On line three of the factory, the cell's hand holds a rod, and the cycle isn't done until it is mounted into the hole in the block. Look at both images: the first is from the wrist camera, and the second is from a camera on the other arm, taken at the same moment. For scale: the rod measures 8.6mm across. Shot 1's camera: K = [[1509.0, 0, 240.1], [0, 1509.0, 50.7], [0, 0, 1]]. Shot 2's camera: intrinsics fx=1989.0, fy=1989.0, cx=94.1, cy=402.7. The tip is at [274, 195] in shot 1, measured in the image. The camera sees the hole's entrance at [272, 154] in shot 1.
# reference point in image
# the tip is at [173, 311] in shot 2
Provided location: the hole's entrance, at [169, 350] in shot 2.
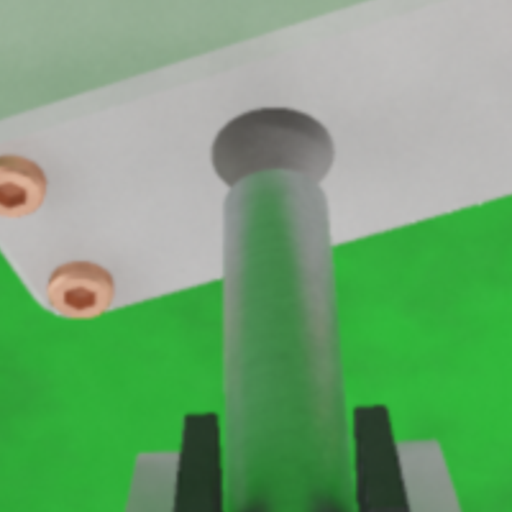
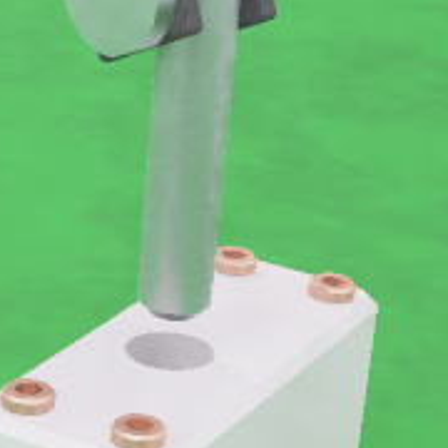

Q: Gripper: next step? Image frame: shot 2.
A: It's lined up and straight, so guide it straight in.
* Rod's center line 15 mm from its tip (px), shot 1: [281, 335]
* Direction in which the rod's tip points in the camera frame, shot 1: [-0.02, -0.62, 0.79]
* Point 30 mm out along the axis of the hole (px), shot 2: [191, 102]
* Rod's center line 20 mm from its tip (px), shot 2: [187, 145]
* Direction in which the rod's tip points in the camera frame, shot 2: [-0.06, 0.89, 0.45]
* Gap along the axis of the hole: 5.1 mm
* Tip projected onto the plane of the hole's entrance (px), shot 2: [169, 350]
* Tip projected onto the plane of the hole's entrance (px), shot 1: [272, 154]
